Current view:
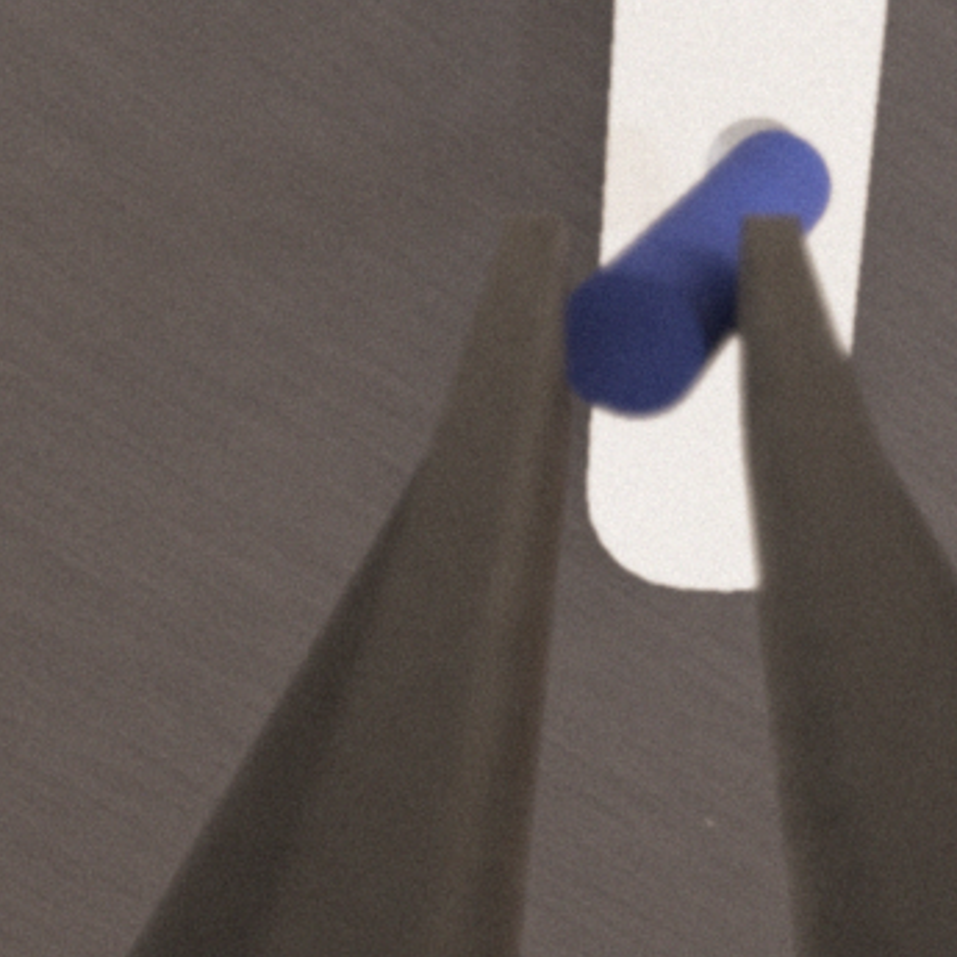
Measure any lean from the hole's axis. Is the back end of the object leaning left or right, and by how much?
Left, 17°
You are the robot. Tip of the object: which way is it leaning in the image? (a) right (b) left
a
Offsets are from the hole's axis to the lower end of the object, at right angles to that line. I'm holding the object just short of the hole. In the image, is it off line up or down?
up
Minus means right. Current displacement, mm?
-0.9 mm
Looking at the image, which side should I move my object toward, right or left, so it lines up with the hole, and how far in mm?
Left, 0.9 mm
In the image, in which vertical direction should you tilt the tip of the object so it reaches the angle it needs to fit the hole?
Down
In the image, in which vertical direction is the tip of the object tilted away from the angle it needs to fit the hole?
Up
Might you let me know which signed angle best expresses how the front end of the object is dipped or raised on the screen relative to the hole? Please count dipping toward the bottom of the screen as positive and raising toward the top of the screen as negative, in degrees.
-4°
